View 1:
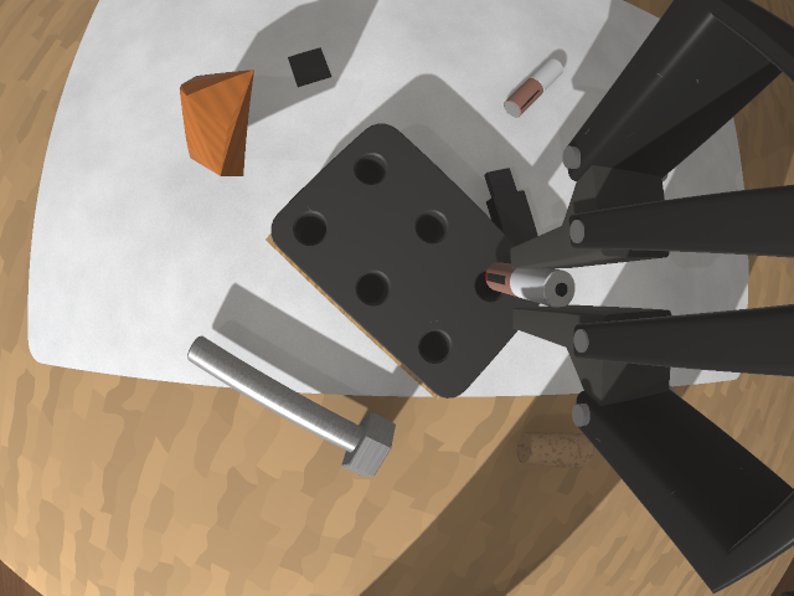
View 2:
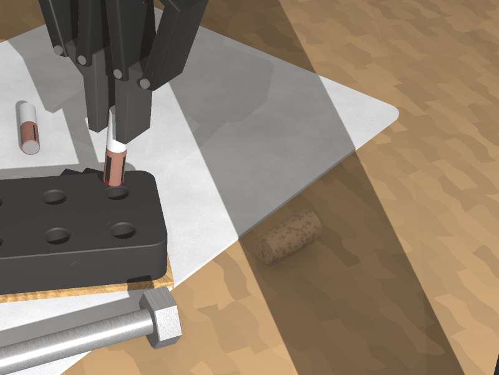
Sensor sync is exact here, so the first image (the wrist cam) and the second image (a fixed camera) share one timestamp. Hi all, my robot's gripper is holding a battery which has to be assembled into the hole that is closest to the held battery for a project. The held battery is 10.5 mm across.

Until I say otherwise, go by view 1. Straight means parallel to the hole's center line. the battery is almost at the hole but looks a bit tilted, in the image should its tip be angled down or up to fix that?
its tip should be angled down.
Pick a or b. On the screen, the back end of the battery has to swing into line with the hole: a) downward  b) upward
b
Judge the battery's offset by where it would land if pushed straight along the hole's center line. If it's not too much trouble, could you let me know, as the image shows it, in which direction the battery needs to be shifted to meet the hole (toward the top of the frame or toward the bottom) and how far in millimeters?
Toward the bottom of the frame, 3.0 mm
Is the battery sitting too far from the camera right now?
Yes
